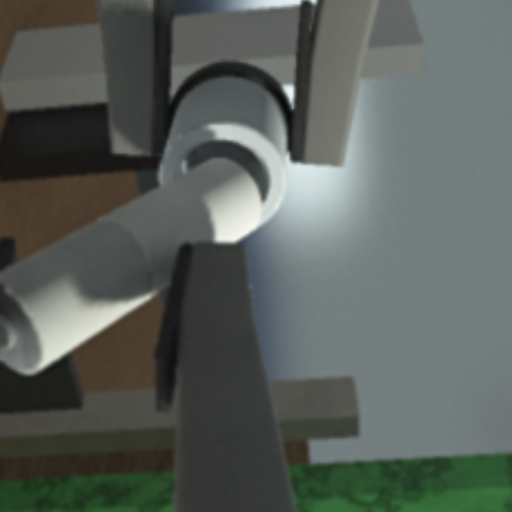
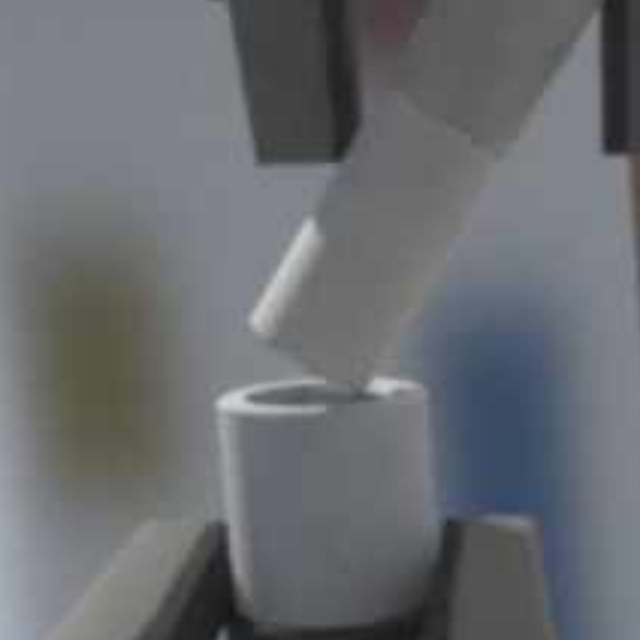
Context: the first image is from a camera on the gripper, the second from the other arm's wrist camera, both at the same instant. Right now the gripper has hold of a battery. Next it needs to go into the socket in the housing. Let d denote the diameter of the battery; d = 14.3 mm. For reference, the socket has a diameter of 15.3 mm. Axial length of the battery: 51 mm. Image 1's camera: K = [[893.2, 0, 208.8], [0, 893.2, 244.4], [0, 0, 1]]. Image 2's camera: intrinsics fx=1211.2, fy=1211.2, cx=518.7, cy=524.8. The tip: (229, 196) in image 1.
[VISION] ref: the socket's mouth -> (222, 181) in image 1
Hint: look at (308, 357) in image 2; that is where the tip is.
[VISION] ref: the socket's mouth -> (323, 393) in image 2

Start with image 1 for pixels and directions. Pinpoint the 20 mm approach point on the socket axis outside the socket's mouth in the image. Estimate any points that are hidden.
(213, 236)
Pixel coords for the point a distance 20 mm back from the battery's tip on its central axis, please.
(152, 241)
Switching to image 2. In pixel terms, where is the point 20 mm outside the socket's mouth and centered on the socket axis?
(310, 202)
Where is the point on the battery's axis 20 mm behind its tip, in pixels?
(403, 195)
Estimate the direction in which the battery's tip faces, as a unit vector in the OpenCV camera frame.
[-0.54, 0.81, 0.23]
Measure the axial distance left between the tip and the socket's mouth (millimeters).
3.9
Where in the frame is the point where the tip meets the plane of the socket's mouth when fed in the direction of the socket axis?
(311, 392)
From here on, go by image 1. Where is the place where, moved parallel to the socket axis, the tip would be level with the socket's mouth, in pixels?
(230, 186)
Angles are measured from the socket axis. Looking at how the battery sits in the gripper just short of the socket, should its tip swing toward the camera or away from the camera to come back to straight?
Its tip should swing 5° away from the camera.
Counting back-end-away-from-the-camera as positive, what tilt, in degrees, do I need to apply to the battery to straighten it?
-5 degrees
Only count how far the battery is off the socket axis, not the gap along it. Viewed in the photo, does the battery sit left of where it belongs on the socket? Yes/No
No
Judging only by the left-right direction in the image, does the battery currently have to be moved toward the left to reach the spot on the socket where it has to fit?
Yes
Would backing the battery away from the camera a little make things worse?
Yes
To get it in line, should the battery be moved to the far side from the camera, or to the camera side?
To the camera side, 0.7 mm.
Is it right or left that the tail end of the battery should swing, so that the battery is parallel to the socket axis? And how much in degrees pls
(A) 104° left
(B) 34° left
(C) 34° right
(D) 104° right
C
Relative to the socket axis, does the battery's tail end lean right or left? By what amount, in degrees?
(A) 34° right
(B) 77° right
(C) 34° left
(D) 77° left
C
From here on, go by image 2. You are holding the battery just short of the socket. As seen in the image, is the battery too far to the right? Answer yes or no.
No
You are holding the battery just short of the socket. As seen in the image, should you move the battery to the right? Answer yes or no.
Yes
